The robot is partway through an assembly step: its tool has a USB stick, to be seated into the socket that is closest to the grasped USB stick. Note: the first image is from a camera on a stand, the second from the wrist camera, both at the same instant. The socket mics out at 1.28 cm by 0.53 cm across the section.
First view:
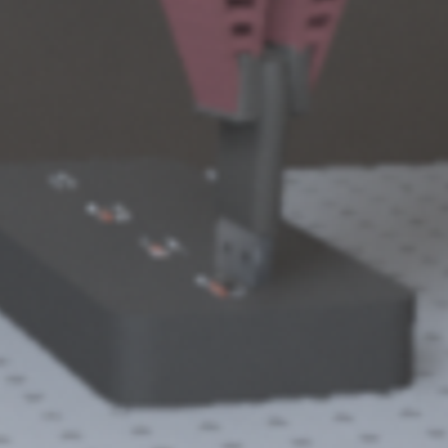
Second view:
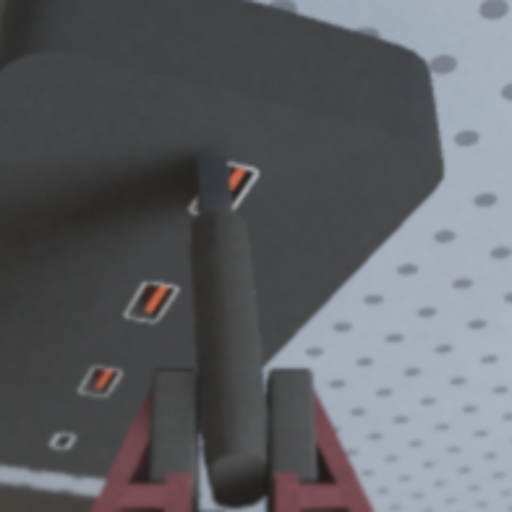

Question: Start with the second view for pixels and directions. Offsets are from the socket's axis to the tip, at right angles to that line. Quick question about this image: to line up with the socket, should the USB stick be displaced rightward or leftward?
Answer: It should be displaced rightward.

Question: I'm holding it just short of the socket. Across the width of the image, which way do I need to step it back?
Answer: To the right.

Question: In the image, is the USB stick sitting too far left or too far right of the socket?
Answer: Left

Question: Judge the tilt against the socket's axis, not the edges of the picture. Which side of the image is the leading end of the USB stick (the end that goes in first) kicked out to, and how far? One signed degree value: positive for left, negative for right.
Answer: 4°

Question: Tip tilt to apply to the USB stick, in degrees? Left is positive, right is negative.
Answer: -4°

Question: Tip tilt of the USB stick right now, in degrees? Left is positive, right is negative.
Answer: +4°

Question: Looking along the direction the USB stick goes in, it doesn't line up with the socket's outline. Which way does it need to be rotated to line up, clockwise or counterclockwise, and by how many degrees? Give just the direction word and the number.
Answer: clockwise 21

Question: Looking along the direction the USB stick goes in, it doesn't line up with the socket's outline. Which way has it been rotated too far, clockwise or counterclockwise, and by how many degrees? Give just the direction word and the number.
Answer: counterclockwise 21

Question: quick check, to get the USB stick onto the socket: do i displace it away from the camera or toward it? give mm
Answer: away from the camera, 4.4 mm

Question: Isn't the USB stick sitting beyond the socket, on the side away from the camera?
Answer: No

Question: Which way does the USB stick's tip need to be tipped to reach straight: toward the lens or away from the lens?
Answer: Toward the lens, by 9°.

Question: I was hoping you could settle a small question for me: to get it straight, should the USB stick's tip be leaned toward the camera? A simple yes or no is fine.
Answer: Yes
